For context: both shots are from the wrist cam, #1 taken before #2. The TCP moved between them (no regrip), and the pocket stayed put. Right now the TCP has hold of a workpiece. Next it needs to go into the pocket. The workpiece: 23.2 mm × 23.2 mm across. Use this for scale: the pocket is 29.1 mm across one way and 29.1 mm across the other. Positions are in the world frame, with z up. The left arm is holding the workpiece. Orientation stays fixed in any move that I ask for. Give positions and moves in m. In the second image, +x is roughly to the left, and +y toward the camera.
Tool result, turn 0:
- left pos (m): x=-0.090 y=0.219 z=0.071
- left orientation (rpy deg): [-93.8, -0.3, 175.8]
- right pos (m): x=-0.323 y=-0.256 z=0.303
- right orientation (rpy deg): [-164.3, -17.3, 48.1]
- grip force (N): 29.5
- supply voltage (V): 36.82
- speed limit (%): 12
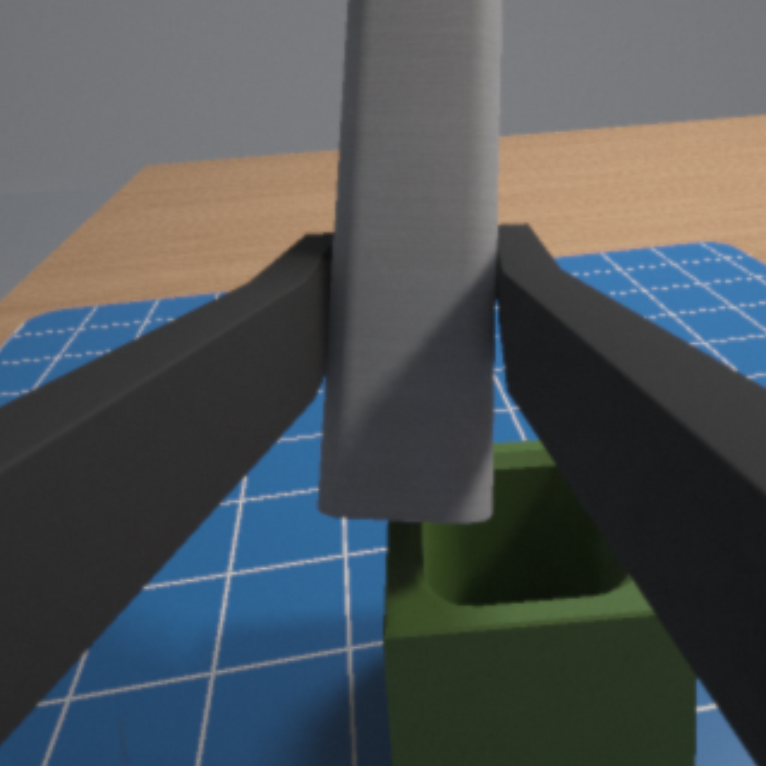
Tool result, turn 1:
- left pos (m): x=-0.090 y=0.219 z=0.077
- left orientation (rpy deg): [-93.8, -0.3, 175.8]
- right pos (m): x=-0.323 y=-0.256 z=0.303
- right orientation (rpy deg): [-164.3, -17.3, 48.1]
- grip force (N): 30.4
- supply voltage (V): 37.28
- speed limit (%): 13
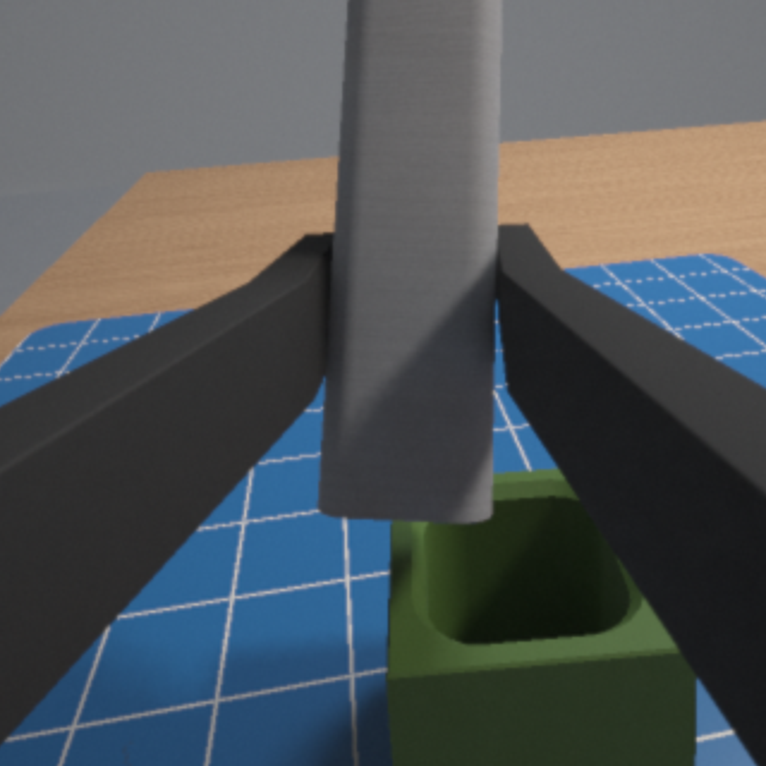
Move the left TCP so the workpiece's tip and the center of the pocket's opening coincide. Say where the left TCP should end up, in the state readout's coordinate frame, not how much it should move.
x=-0.106 y=0.215 z=0.064
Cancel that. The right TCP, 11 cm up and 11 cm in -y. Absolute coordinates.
x=-0.323 y=-0.366 z=0.413
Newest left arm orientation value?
[-93.8, -0.3, 175.8]
